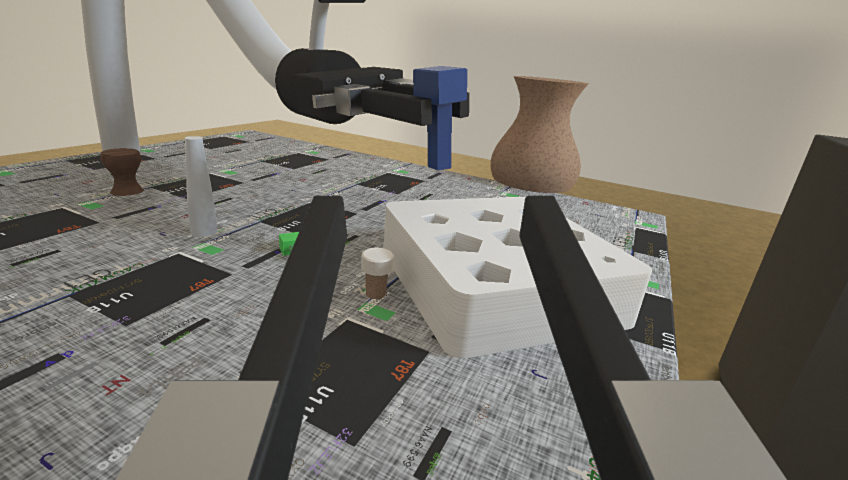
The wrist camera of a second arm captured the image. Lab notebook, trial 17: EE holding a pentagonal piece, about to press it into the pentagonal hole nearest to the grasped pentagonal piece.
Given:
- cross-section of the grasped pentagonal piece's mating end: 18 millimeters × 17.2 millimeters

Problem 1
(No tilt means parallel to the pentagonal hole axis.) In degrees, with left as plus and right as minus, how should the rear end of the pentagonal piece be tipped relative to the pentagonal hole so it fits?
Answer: -6°

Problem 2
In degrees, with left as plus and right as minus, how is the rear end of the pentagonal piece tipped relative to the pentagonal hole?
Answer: +6°

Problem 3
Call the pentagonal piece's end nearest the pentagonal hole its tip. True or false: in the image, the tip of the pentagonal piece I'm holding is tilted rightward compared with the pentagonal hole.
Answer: True

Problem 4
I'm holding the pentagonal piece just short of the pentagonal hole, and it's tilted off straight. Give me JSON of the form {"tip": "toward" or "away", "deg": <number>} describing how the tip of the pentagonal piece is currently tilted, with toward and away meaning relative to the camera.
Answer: {"tip": "away", "deg": 4}

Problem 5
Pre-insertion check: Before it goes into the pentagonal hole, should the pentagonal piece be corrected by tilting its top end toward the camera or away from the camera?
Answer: Its top end should be tilted 4° away from the camera.

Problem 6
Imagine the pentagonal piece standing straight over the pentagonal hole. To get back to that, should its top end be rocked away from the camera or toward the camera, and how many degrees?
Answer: Away from the camera, 4 degrees.
